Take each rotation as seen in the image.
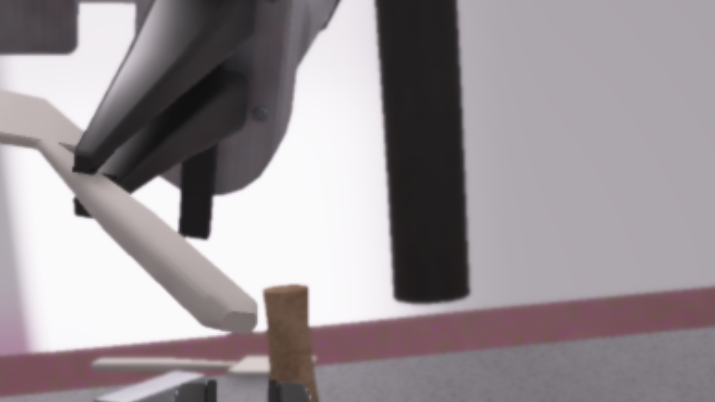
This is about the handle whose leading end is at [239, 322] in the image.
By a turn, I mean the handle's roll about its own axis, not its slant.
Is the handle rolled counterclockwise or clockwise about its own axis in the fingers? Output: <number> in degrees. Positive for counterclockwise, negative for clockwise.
-15.9
